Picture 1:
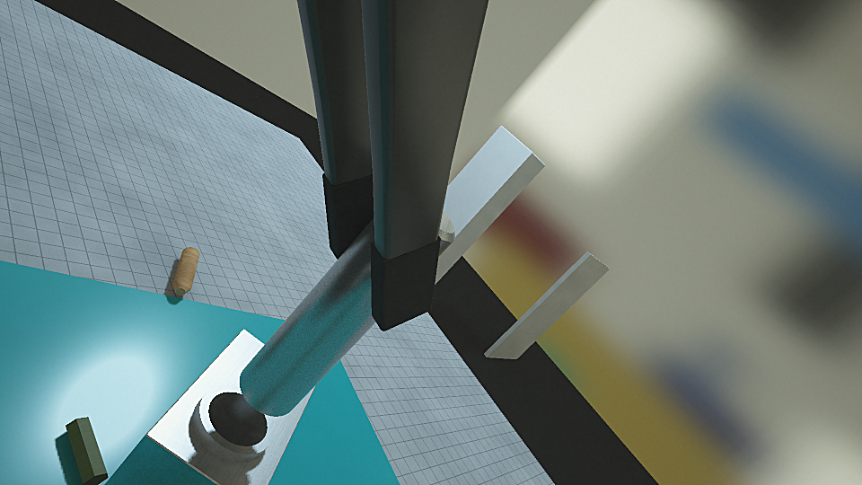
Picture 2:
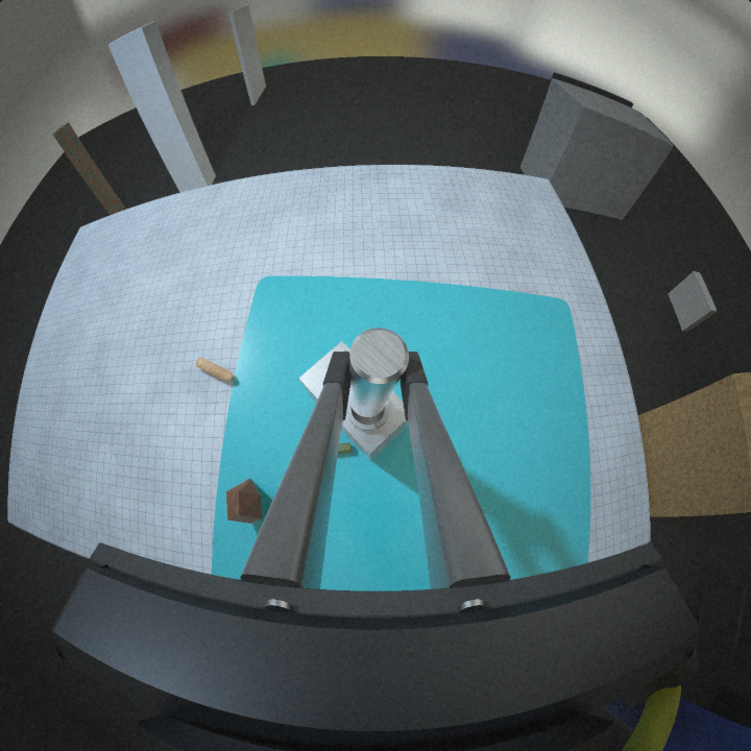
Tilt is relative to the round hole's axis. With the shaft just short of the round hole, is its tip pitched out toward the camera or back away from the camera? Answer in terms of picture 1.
Back away from the camera

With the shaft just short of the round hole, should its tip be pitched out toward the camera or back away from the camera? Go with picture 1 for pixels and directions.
Out toward the camera

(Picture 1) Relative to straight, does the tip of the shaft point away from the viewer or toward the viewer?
away

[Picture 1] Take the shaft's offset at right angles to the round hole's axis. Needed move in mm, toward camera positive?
1.4 mm

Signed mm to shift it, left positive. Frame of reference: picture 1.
1.2 mm
